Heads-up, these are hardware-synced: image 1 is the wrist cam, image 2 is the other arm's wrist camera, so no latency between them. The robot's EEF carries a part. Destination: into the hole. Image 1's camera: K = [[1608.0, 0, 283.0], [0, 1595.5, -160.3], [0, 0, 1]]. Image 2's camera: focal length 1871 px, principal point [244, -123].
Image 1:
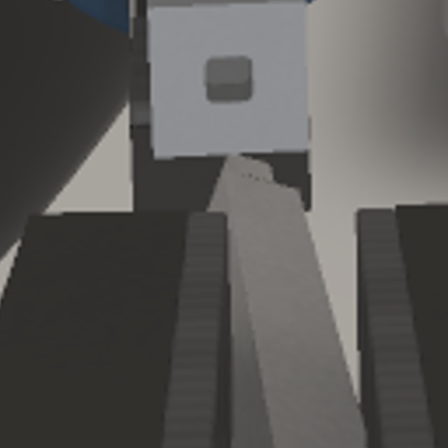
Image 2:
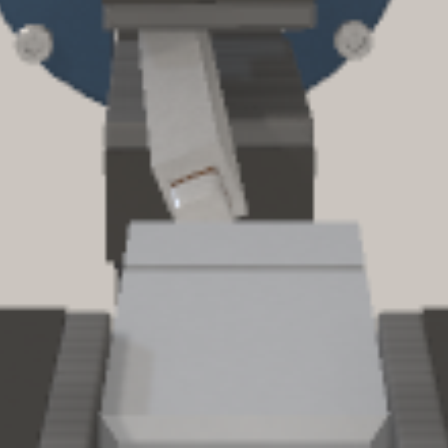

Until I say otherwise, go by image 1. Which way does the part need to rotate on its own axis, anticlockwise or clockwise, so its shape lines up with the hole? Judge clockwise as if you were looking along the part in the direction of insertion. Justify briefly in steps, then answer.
Across its tip, its midline runs from [220, 172] to [264, 184]
Matched to the hole, that would run from [219, 179] to [266, 176]
So it's rolled about 21° clockwise
Answer: anticlockwise
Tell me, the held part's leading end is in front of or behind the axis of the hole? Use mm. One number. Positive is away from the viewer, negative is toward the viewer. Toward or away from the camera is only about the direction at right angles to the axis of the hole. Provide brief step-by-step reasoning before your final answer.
Image 1: tip at [243, 178], hole at [229, 79]
Image 2: tip at [205, 220], hole at [244, 328]
Let g be the gap along the axis, d the offset away from image 1's camera, and s the offset to the right in image 1
s ≈ -0.1 mm
In image 1 it looks 7.5 mm out along the axis: 0.31 g + 0.95 d = 7.5
In image 2 it looks 7.1 mm out along the axis: 0.43 g + 0.1 d + 0.9 s = 7.1
Solving: g = 16.1 mm, d = 2.6 mm
Answer: 2.6
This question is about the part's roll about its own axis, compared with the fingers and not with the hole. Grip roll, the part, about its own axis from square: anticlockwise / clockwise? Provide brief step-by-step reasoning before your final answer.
Across its tip, its midline runs from [220, 172] to [264, 184]
Square in the fingers, that would run from [219, 179] to [266, 176]
So it's rolled about 21° clockwise
Answer: clockwise
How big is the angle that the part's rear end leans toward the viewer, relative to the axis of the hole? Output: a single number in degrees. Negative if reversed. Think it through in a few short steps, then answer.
If it were straight, the part would be seen about 22° from end-on
It's seen about 27° from end-on
Its rear end leans 27 - 22 = 5° away from the viewer, so its tip points toward the viewer
Answer: -5
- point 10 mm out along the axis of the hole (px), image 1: [235, 119]
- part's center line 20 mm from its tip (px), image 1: [272, 318]
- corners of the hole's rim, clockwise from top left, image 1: [204, 58], [252, 56], [253, 101], [206, 103]
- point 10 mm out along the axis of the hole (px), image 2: [244, 259]
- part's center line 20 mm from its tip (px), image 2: [187, 112]
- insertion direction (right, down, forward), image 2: [0.00, 0.21, -0.98]
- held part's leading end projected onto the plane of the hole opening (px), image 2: [199, 324]
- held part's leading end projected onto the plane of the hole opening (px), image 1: [232, 109]
